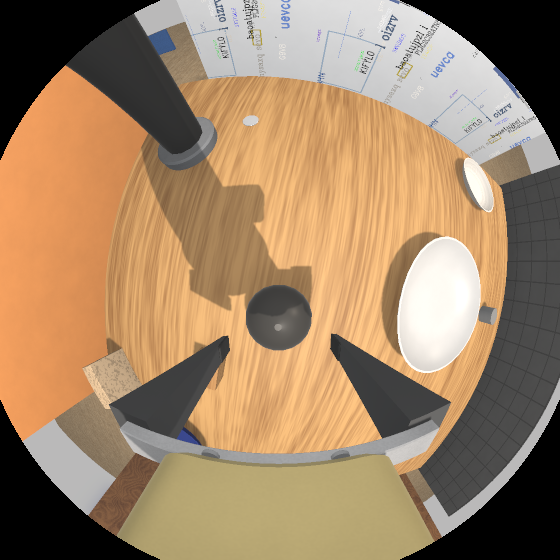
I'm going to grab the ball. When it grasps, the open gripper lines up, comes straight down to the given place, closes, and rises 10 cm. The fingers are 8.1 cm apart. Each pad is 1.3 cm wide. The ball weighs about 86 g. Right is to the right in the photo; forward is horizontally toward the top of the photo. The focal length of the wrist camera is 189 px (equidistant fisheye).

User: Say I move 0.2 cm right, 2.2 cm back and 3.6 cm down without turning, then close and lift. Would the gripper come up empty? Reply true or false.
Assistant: true
